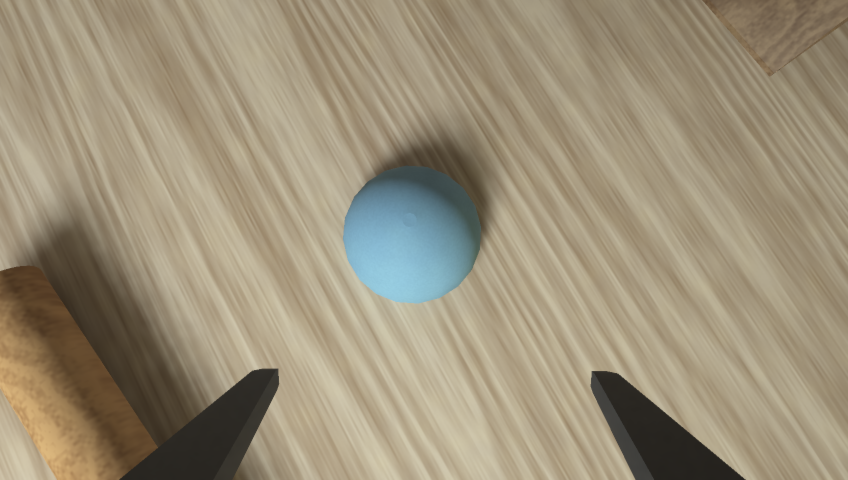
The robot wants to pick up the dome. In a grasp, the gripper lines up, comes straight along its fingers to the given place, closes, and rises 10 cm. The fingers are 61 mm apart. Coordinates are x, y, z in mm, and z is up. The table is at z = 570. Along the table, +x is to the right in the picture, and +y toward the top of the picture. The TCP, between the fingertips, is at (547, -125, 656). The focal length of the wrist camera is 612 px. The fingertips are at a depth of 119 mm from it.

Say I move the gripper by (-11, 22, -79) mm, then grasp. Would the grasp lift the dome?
No

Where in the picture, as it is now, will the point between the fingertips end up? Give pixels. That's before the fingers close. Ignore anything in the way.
(400, 298)

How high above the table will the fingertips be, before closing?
7 mm
